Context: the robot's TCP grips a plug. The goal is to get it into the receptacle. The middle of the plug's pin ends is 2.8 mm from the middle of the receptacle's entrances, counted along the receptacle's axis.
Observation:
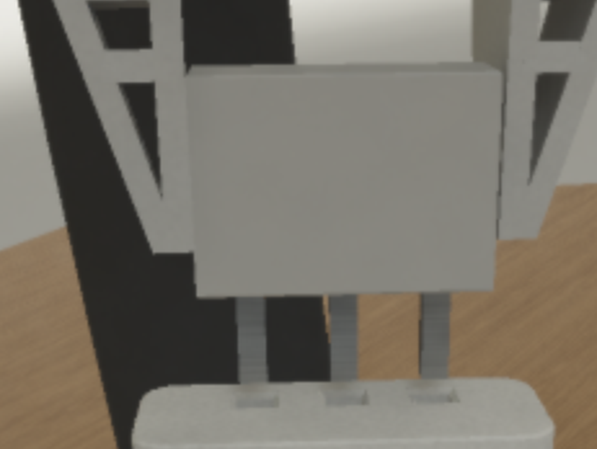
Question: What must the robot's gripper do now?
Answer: It's lined up and straight, so guide it straight in.

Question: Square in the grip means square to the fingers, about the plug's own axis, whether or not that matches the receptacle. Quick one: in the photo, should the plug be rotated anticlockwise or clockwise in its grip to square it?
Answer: It should be rotated anticlockwise in its grip.

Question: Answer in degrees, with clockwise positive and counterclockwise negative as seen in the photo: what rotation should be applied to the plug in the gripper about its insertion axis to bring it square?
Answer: -5°
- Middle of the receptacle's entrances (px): (344, 397)
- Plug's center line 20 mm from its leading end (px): (342, 226)
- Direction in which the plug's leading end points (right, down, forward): [0.01, 0.91, 0.42]
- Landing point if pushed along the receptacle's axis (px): (343, 396)
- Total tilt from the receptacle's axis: 0 deg
